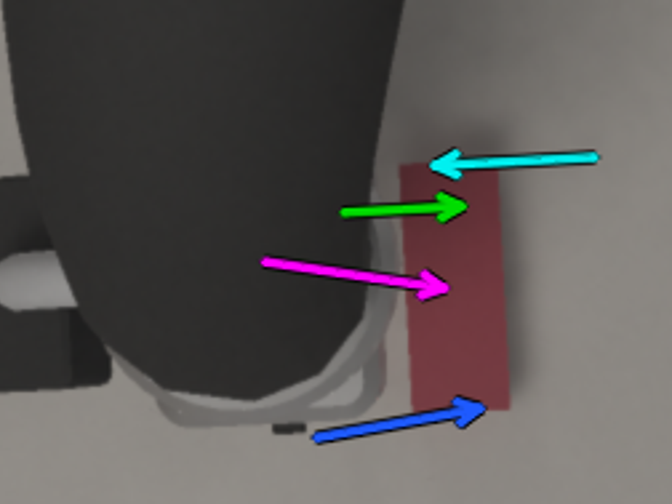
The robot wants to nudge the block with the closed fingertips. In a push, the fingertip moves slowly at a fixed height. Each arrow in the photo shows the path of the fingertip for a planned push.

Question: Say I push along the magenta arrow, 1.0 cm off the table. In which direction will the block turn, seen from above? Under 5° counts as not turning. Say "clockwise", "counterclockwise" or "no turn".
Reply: no turn
